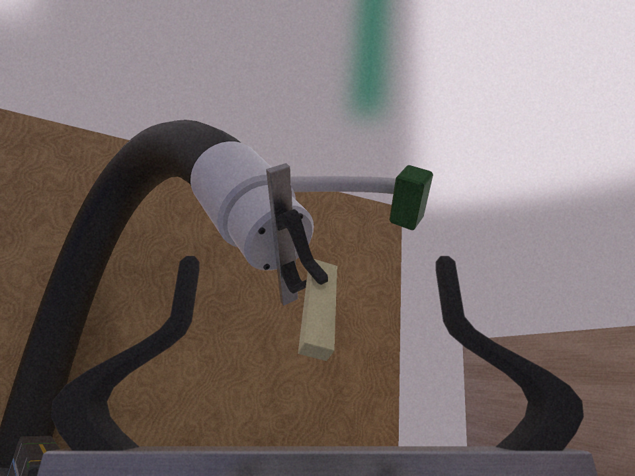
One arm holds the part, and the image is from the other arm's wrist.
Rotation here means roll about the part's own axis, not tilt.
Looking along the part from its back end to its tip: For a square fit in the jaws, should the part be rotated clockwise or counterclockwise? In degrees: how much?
clockwise, 20 degrees
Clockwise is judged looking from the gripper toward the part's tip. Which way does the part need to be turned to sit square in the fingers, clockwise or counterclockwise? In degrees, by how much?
clockwise, 20 degrees
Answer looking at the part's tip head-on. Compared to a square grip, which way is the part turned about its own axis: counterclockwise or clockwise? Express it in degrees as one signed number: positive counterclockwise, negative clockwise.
-20
